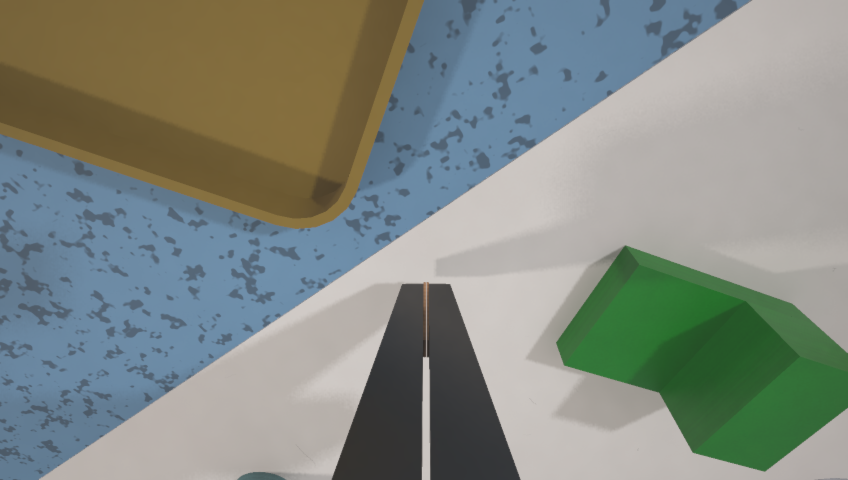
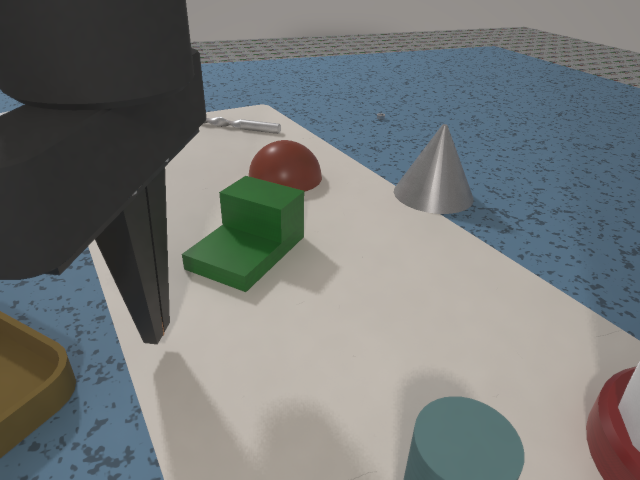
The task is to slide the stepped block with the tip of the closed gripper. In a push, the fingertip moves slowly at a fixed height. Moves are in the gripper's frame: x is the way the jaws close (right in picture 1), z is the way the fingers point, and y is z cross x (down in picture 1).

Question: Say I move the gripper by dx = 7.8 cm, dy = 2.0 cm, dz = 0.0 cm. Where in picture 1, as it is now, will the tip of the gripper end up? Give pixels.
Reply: (629, 332)

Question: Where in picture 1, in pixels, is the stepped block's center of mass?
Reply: (713, 358)

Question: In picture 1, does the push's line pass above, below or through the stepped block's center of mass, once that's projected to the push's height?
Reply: Through it

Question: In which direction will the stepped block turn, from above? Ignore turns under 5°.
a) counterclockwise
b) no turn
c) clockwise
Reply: b

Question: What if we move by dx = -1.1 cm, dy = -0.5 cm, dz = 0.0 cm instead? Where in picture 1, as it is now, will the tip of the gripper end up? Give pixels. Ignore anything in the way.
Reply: (393, 278)

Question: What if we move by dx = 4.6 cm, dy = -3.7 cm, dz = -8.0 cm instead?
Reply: (714, 406)
